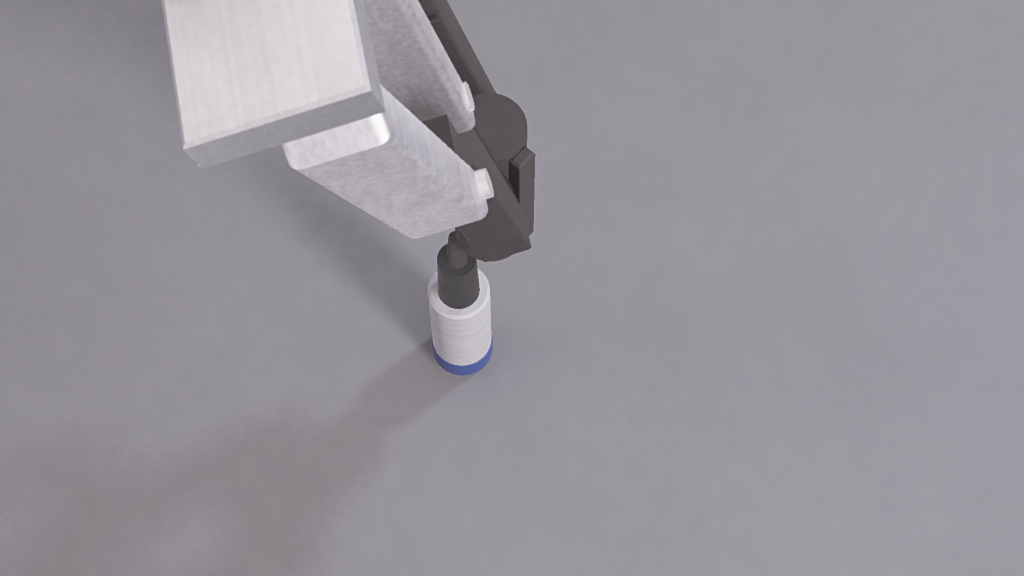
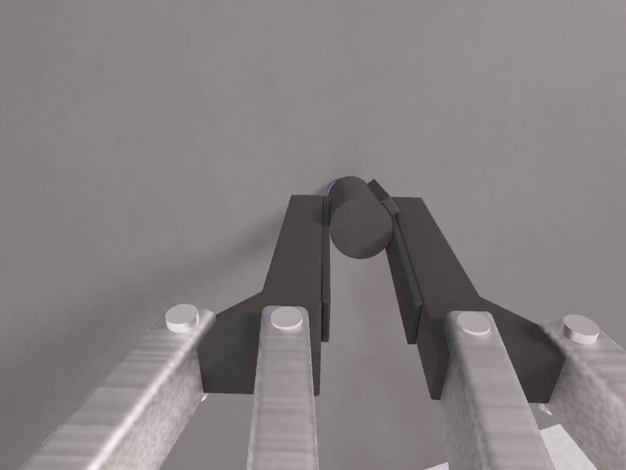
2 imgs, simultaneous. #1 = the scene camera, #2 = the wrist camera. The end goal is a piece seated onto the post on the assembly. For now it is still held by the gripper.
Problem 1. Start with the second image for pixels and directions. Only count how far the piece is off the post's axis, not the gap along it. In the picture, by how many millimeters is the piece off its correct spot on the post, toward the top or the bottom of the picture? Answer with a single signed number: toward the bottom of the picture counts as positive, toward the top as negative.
-6.9 mm
